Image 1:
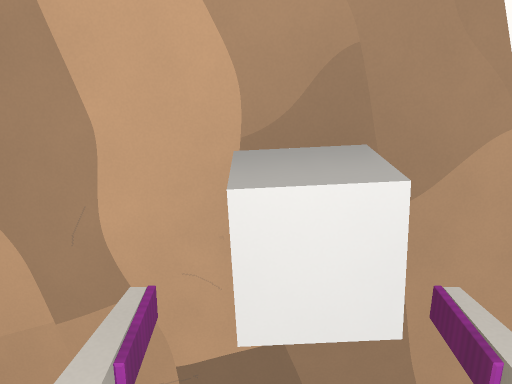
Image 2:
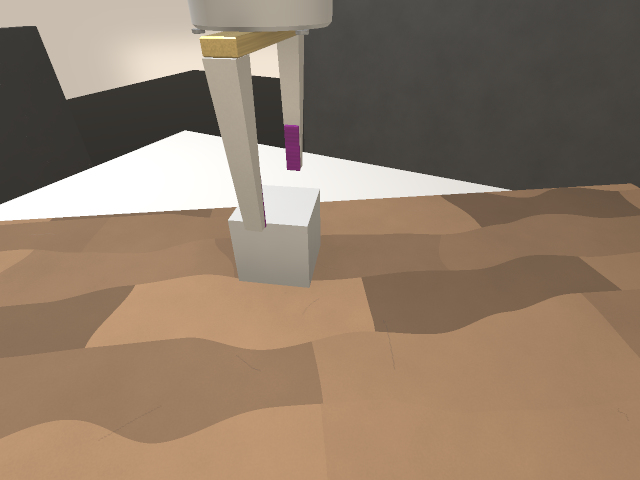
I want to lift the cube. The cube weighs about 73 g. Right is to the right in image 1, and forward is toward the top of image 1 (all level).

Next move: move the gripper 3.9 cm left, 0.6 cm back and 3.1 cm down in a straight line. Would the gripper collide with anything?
Yes
